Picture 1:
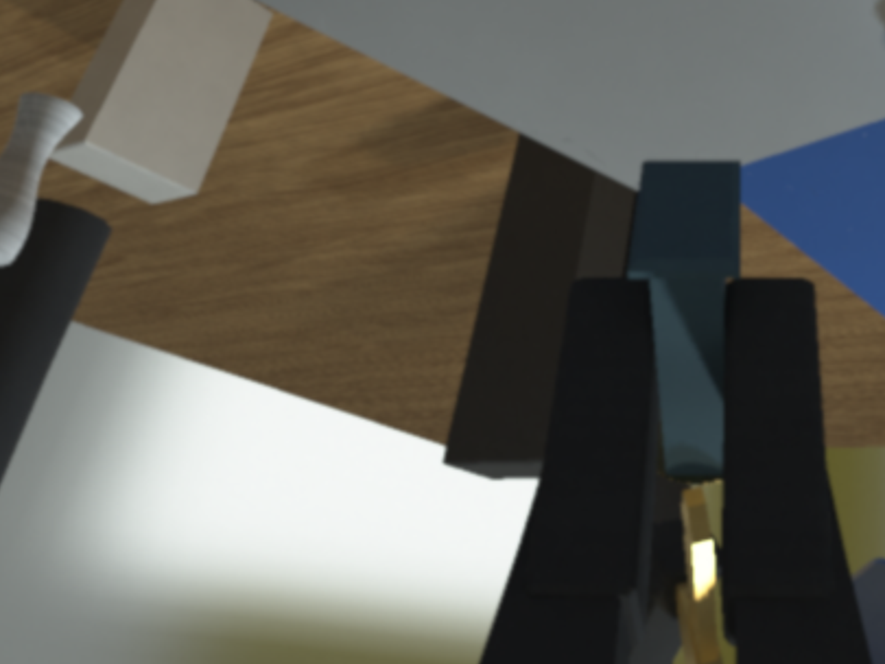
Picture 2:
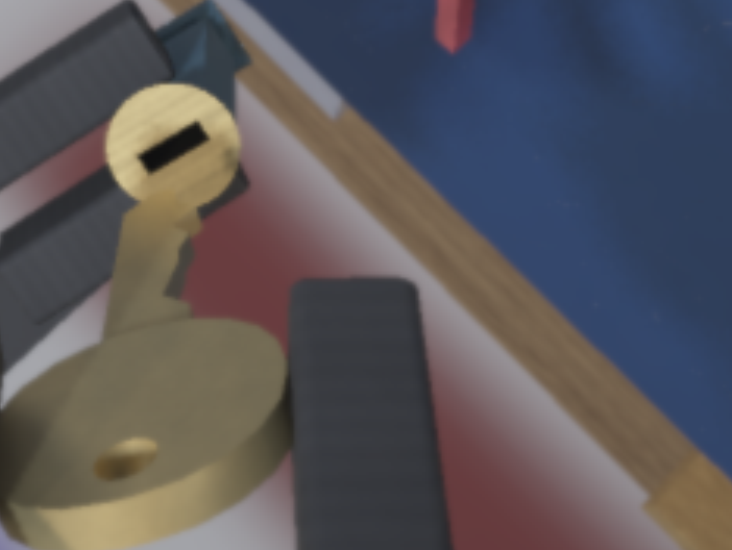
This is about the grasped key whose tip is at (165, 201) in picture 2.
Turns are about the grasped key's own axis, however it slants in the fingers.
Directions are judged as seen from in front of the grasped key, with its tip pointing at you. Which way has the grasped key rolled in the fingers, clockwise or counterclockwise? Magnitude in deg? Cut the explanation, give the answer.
clockwise, 16.0 deg

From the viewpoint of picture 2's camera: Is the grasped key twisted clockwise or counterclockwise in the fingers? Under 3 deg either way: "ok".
counterclockwise

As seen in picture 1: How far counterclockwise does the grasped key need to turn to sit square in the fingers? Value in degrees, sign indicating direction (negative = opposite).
16.0
